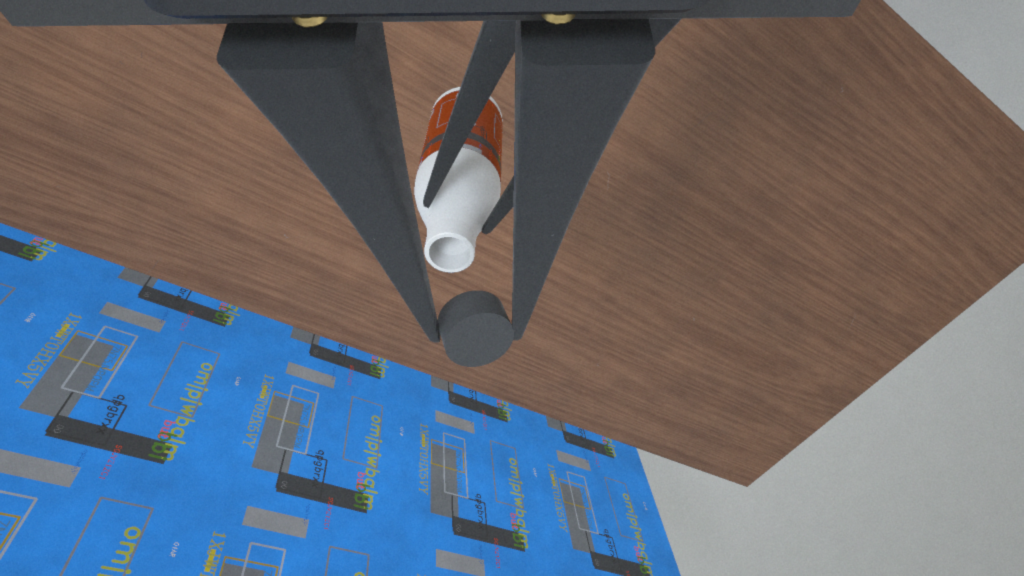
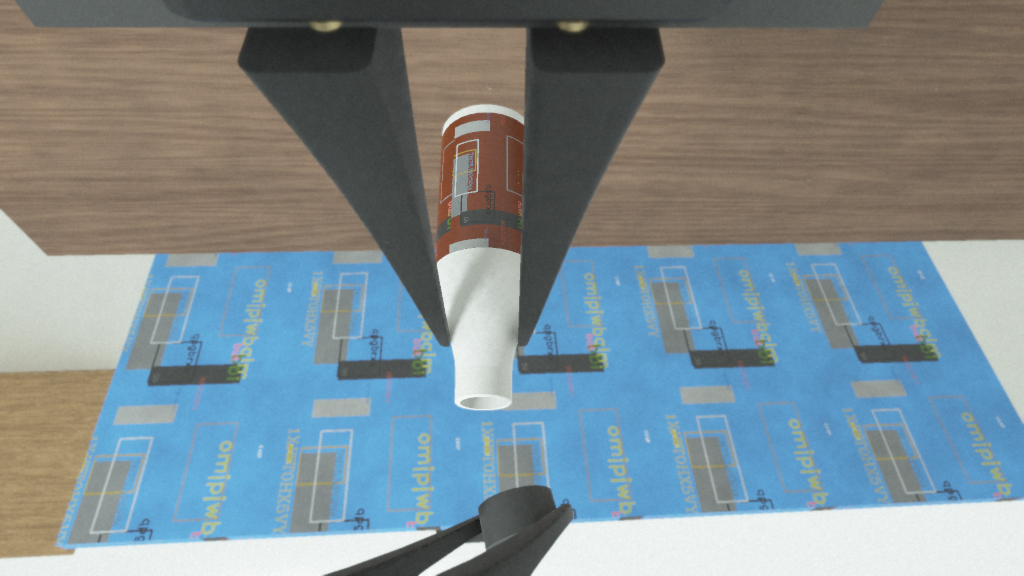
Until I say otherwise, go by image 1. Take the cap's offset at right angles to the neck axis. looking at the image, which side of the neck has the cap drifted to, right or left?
right
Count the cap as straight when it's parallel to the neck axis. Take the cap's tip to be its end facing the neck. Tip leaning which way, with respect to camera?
Away from the camera.
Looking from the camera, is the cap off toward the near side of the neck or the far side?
Far side
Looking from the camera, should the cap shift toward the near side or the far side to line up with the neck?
Near side
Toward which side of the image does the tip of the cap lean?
Left
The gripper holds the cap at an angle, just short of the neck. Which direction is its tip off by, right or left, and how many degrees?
Left, 16 degrees
